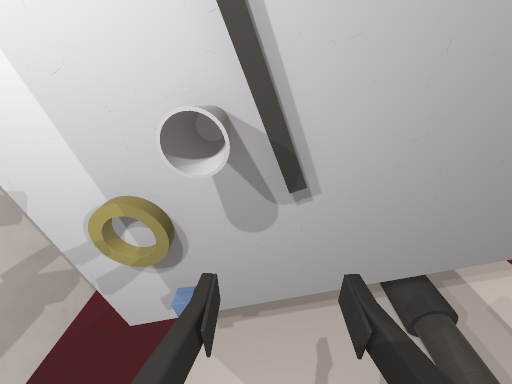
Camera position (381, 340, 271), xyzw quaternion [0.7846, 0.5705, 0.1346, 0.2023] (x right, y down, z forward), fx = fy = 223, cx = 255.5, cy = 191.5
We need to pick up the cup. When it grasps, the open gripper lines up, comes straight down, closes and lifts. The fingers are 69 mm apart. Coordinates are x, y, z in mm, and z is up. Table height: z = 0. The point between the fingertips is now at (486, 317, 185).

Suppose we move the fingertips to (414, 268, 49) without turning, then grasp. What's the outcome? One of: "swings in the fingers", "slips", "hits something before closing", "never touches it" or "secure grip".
secure grip
